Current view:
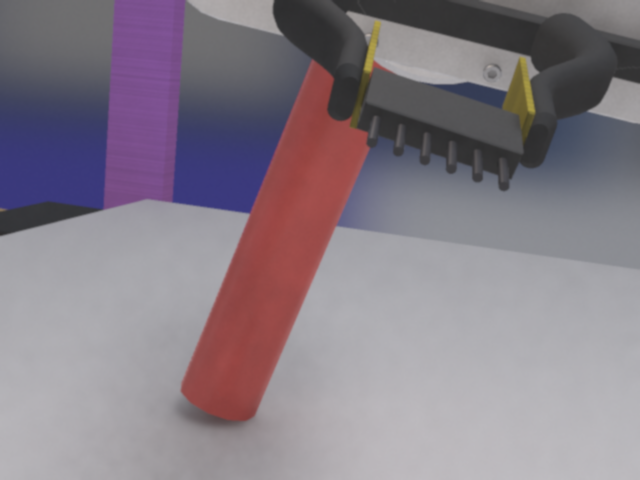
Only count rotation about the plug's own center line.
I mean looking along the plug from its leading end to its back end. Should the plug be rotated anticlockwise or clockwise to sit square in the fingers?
Anticlockwise
